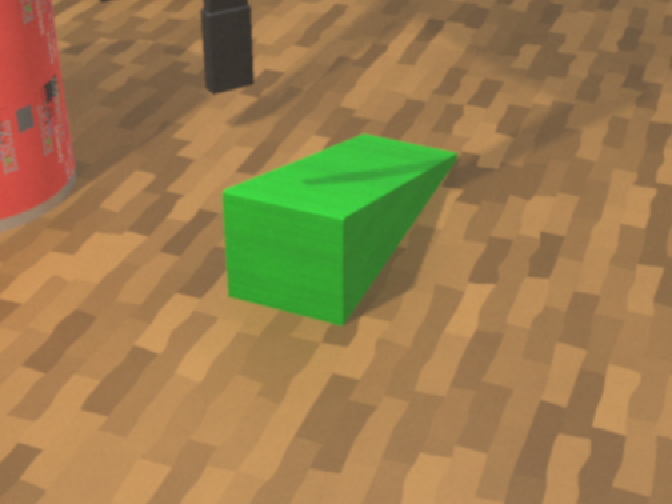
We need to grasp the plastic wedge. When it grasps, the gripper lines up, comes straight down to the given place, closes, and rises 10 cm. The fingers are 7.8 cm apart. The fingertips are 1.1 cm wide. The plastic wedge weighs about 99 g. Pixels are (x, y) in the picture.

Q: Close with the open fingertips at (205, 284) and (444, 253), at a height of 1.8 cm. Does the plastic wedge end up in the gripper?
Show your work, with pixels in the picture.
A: Way in: clear.
The fingers overlap it by 2.3 cm from their tips.
They meet a corner or a slope.
That's too steep for friction to hold.
Answer: No
